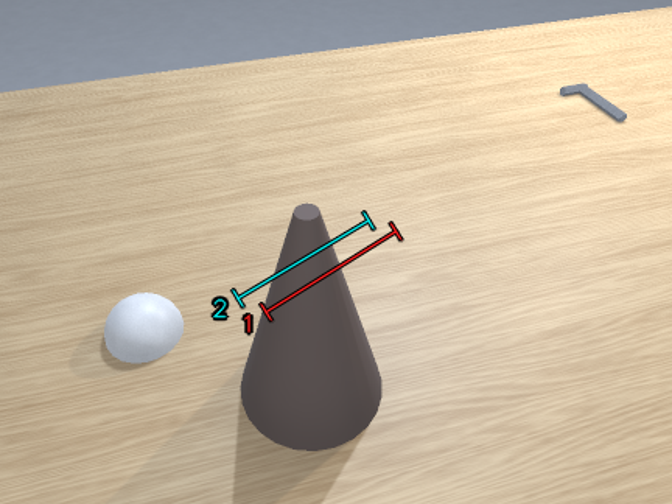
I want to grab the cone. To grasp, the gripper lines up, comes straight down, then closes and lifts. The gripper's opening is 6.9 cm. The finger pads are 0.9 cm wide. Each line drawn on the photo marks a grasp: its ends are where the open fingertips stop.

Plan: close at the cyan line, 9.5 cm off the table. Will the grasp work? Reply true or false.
true
